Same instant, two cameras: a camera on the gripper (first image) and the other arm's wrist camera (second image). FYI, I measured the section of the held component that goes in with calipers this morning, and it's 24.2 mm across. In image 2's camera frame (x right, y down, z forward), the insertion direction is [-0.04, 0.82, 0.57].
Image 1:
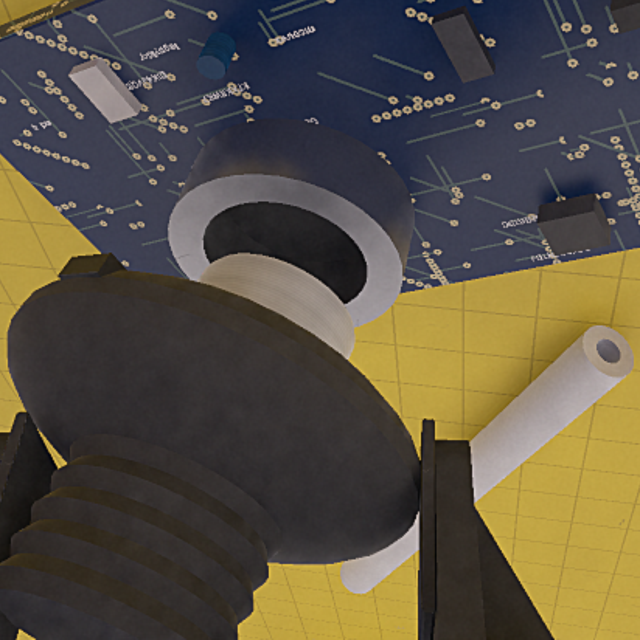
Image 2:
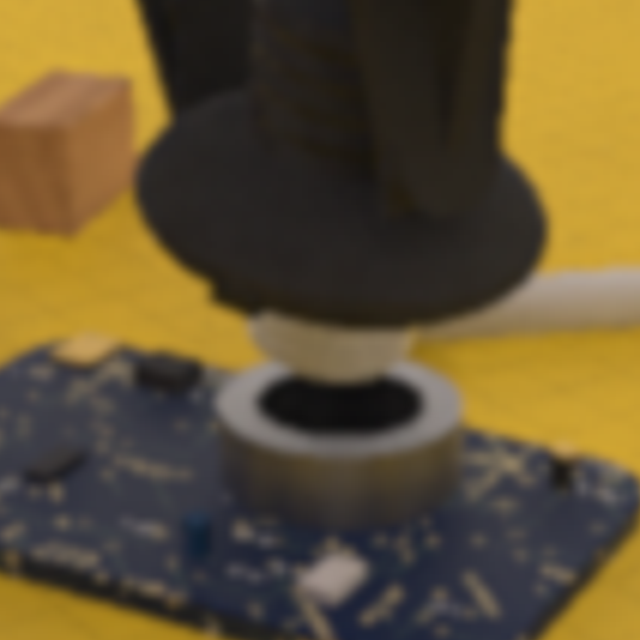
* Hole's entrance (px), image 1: [285, 260]
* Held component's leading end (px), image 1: [280, 308]
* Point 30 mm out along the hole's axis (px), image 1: [230, 431]
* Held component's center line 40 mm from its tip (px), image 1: [142, 562]
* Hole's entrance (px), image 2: [341, 401]
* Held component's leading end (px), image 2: [328, 336]
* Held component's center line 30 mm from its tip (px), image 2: [351, 143]
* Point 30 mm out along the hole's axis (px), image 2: [340, 202]
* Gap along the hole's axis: 9.8 mm
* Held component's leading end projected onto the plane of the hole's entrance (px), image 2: [328, 399]
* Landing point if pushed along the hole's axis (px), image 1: [295, 257]

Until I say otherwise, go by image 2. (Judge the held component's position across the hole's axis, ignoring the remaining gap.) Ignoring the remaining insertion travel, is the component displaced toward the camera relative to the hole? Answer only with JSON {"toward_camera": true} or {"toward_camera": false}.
{"toward_camera": false}

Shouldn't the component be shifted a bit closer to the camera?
Yes

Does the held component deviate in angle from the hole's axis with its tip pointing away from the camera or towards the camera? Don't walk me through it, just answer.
Away

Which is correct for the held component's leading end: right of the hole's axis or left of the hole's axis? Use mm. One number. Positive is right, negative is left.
-1.8

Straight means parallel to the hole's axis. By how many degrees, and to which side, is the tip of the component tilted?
6° to the left

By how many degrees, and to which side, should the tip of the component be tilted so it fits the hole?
6° to the right
